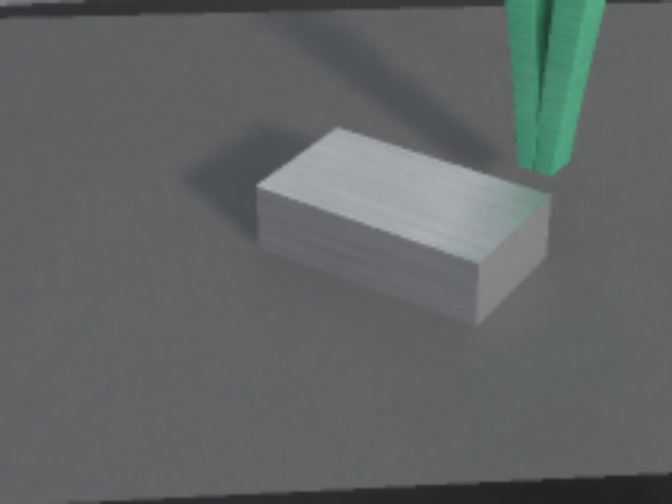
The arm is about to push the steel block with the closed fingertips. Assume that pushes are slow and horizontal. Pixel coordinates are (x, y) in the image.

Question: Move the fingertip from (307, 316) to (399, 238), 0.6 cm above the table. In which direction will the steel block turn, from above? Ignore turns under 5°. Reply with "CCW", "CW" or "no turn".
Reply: no turn
